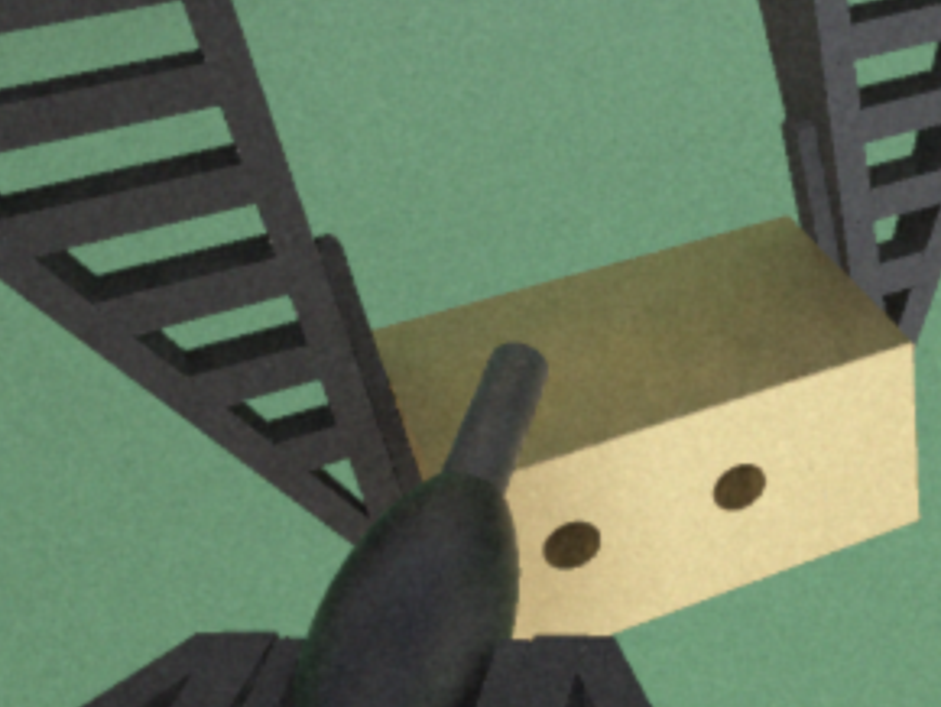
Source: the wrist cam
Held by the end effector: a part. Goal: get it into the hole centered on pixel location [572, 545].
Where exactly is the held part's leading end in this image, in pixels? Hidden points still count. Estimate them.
(519, 365)
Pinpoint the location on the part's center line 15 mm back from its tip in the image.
(462, 510)
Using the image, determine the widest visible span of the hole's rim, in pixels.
61
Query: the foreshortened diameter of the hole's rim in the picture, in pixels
45
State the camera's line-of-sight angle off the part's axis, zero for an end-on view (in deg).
39
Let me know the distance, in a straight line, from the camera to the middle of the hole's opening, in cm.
11.6 cm
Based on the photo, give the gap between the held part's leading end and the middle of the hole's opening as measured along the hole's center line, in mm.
3
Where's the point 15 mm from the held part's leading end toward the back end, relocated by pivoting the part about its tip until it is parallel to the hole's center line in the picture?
(589, 486)
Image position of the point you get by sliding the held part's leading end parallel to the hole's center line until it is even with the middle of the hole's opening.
(507, 345)
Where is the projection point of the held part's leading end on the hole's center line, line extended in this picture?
(583, 567)
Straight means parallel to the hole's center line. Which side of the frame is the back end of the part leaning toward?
Left
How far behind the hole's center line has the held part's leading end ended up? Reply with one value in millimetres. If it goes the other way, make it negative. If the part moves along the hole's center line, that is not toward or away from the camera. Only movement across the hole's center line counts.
-19
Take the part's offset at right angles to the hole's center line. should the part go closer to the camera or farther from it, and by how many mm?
farther from the camera, 19 mm
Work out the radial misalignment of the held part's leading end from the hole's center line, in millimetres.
19
